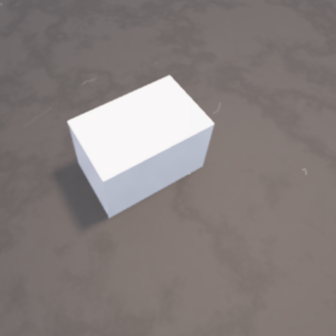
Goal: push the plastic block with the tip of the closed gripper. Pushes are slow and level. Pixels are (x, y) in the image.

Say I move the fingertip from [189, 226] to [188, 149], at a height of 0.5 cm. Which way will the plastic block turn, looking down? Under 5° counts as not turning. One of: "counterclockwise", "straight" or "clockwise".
counterclockwise
